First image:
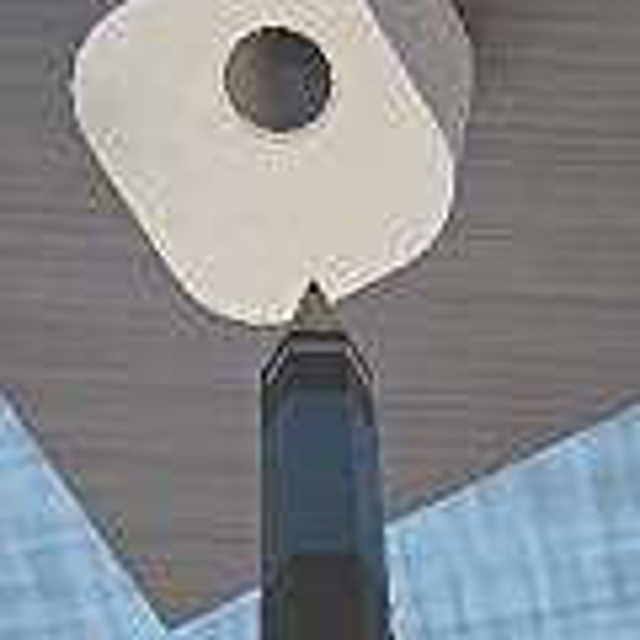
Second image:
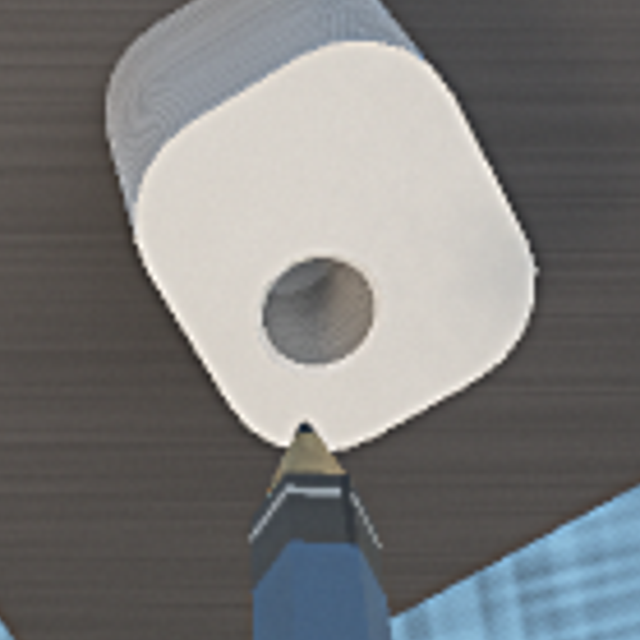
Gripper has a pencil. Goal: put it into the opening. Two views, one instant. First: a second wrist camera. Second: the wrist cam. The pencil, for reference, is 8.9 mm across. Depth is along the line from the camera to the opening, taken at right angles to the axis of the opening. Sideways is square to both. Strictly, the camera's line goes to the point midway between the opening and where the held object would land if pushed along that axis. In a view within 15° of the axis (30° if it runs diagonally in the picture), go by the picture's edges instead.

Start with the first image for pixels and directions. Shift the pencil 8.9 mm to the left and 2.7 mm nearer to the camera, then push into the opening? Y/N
No. Tilt the pencil's back end 7° to the left, pivoting on its leading end. Then make that move, and push it straight in.
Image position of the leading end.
[313, 285]
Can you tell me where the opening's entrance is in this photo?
[276, 82]
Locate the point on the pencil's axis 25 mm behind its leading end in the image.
[318, 412]
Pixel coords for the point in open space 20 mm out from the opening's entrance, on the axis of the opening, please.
[251, 151]
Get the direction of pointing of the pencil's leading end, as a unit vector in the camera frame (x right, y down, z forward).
[-0.05, -0.51, 0.86]
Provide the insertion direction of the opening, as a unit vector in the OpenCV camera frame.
[0.07, -0.50, 0.86]
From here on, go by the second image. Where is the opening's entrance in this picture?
[320, 315]
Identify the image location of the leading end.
[304, 425]
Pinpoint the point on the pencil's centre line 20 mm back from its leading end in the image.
[314, 534]
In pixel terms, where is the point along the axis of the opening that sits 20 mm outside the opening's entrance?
[357, 396]
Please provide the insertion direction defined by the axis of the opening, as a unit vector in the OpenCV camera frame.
[-0.06, -0.49, 0.87]
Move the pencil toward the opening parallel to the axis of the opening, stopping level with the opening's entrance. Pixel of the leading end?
[242, 263]
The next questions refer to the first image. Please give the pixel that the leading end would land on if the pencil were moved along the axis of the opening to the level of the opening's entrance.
[354, 137]
